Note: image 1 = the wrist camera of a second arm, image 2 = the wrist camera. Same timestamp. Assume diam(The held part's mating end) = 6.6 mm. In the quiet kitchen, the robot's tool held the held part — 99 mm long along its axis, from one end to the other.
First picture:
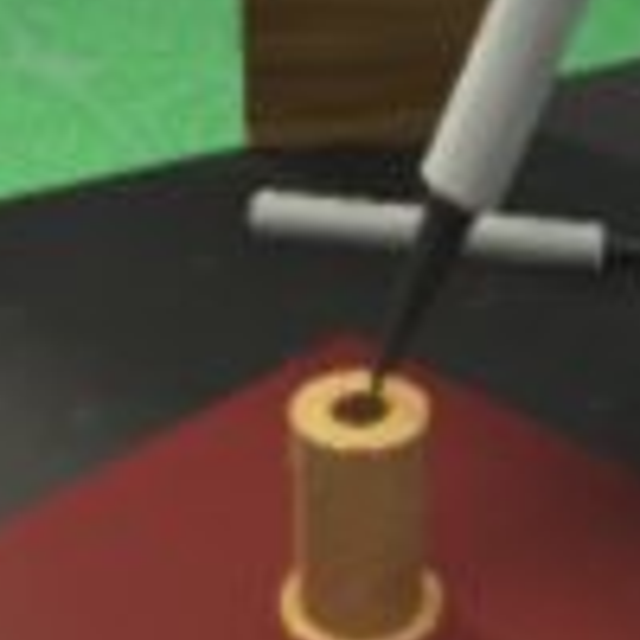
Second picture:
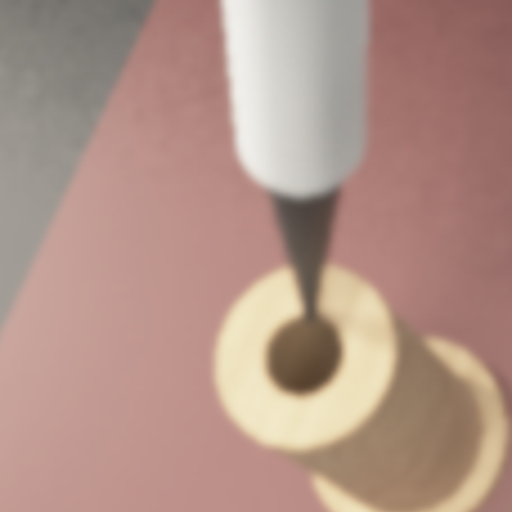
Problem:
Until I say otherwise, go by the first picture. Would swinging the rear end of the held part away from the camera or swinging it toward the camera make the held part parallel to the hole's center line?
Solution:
Toward
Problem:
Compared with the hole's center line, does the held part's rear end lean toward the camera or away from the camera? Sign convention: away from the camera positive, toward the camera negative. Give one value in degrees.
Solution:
3
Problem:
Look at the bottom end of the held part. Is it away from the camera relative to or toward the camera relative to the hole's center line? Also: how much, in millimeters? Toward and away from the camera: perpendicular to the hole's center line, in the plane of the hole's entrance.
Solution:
Away, 3 mm
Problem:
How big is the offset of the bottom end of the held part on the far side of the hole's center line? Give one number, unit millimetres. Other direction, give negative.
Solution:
3
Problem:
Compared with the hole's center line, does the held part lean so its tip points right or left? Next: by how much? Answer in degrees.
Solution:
Left, 20°
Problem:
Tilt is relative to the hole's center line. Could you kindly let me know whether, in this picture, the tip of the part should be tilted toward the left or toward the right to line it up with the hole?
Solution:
The tip should be tilted toward the right.
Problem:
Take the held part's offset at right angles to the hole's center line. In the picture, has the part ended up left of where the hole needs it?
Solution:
No
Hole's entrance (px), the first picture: (359, 409)
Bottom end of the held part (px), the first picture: (373, 391)
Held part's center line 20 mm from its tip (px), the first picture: (437, 243)
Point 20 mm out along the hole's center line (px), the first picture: (358, 253)
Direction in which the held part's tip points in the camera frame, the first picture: [-0.35, 0.84, 0.41]
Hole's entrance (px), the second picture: (303, 355)
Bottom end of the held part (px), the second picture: (309, 314)
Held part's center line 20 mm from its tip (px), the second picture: (304, 191)
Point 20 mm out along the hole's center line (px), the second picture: (208, 279)
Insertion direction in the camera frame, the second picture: [0.33, 0.16, 0.93]
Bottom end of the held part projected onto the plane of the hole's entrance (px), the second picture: (311, 315)
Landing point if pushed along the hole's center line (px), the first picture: (373, 394)
